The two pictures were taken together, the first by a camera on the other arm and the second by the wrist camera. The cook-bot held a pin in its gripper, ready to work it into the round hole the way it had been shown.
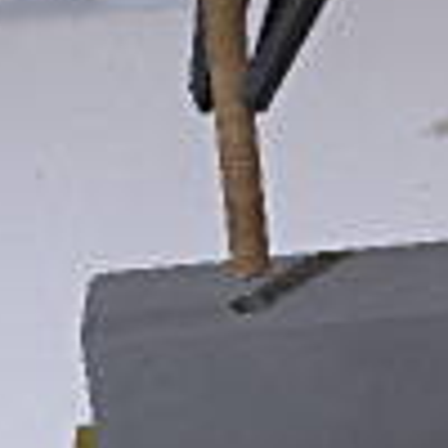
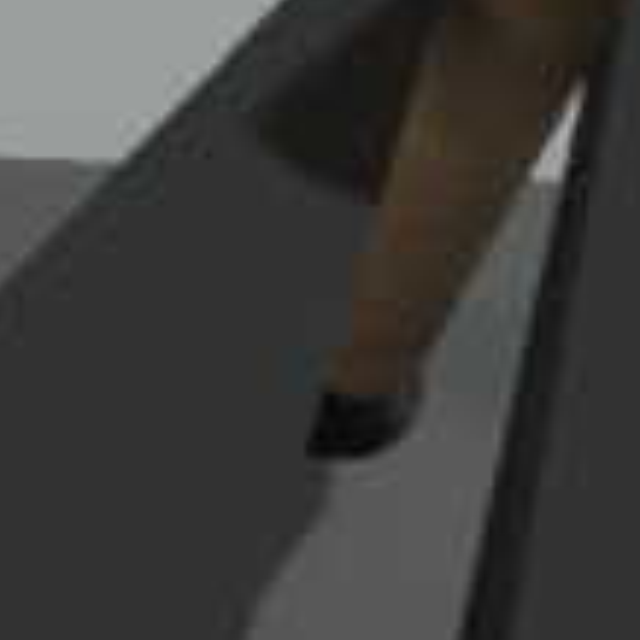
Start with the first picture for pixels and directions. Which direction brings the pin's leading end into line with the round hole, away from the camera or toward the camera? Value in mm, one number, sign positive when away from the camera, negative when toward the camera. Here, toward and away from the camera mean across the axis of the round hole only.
-0.2
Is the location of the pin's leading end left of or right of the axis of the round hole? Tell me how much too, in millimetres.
0.1 mm right
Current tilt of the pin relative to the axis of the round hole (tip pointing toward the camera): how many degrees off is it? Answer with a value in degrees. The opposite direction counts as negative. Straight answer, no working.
1
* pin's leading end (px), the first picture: [251, 273]
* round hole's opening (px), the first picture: [254, 303]
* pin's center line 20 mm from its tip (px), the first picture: [239, 158]
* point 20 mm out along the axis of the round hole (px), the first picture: [243, 191]
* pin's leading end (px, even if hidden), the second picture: [358, 336]
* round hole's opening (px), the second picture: [337, 378]
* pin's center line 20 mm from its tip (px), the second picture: [454, 147]
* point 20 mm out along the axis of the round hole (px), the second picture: [425, 195]
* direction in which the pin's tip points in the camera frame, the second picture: [-0.32, 0.46, 0.83]
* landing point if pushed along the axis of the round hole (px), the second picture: [336, 382]
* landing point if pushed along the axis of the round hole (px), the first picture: [254, 303]
